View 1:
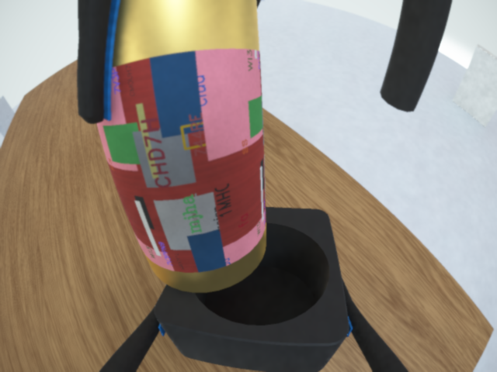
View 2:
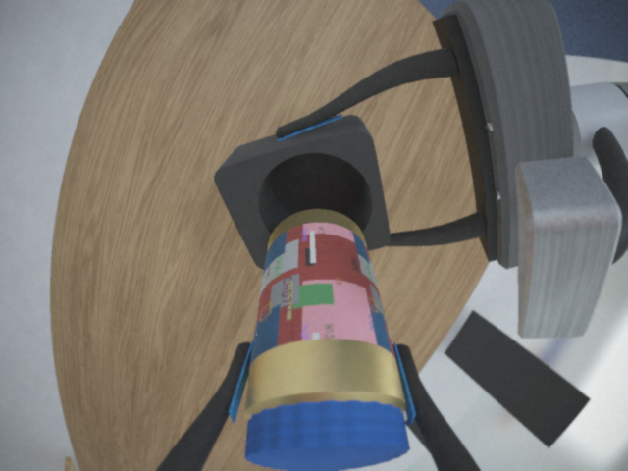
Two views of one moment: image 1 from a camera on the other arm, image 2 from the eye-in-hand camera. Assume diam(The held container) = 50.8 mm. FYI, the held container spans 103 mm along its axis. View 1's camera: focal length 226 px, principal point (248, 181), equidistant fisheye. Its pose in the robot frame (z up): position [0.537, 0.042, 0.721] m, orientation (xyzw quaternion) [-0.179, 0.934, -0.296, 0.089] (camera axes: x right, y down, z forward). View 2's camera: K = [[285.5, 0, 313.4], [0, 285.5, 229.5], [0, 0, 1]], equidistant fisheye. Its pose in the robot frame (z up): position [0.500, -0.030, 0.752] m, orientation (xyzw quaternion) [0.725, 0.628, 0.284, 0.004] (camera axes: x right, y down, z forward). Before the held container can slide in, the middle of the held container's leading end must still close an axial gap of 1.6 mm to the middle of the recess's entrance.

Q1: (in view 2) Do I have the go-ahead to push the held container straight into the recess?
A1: Not yet. Swing the held container's back end 3 degrees to the left, pivoting on its leading end. Move the held container 2.0 mm to the left and 24.0 mm nearer to the camera. Then guide it straight in.
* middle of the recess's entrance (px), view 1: (259, 263)
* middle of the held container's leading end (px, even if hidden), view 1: (206, 246)
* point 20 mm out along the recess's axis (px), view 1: (258, 223)
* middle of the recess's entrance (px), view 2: (315, 207)
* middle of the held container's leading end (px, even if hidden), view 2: (316, 249)
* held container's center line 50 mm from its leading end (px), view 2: (320, 327)
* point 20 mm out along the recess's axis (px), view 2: (313, 231)
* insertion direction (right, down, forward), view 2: [0.04, -0.57, 0.82]
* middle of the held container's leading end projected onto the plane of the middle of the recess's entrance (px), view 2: (316, 247)
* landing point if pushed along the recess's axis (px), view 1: (207, 248)

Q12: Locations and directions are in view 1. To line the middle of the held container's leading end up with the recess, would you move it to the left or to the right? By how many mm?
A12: right, 20.7 mm

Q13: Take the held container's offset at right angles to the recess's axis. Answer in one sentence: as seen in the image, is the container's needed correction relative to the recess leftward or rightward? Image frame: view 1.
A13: Its needed correction is rightward.
